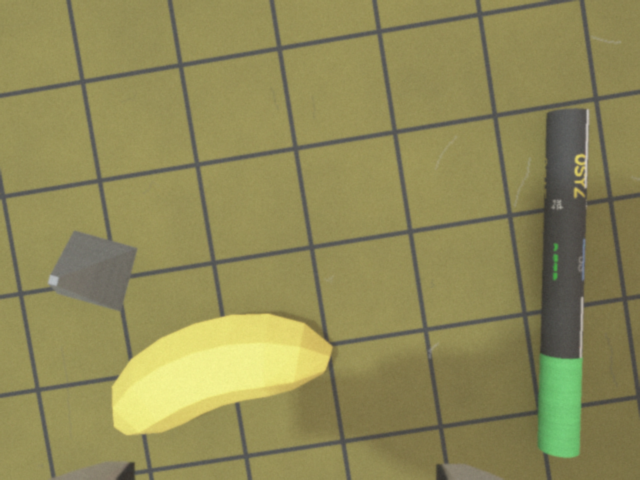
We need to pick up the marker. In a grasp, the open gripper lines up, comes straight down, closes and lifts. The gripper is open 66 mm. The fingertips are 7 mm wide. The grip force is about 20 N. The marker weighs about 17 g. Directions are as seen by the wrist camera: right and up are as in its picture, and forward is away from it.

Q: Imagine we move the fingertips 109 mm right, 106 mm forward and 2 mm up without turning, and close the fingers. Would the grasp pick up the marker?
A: Yes.
